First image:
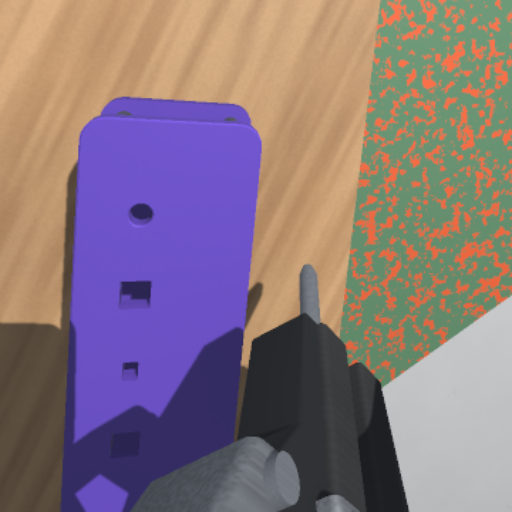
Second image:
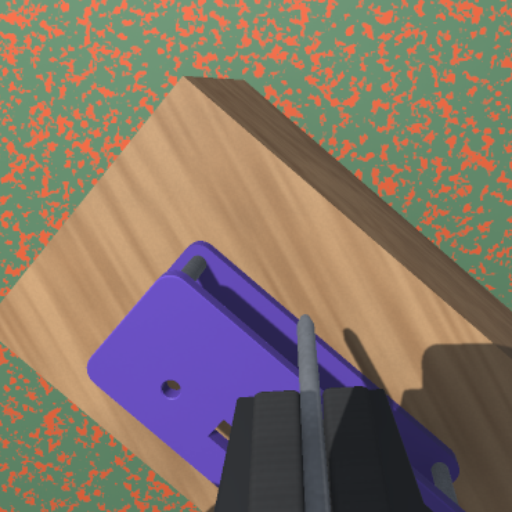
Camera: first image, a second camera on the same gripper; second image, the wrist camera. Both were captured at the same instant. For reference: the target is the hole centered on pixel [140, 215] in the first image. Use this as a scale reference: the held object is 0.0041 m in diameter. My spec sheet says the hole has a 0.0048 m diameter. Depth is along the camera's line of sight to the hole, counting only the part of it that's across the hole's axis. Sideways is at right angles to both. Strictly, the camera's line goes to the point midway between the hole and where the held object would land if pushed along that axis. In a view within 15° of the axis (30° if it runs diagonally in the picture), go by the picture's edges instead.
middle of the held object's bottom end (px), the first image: [307, 267]
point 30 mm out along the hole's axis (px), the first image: [117, 296]
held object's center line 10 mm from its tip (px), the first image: [309, 303]
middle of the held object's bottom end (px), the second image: [305, 318]
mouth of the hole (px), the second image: [170, 390]
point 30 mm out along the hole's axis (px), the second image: [113, 494]
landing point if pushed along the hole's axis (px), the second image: [305, 316]
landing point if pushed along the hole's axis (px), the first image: [307, 266]

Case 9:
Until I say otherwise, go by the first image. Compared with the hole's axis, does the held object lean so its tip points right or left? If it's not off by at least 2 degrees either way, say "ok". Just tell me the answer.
right

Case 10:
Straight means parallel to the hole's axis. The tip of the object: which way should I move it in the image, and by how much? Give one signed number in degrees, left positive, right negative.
12°

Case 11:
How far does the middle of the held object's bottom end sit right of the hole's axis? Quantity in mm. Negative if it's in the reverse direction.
+34.2

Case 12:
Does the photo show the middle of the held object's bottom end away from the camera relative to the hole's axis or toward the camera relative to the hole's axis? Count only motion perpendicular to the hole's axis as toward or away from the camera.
away

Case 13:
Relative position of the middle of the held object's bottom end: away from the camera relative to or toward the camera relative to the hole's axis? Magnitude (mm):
away, 19.6 mm

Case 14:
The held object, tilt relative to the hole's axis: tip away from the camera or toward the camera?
toward

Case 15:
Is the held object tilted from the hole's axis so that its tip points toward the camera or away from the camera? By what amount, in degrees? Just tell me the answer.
toward, 15 degrees
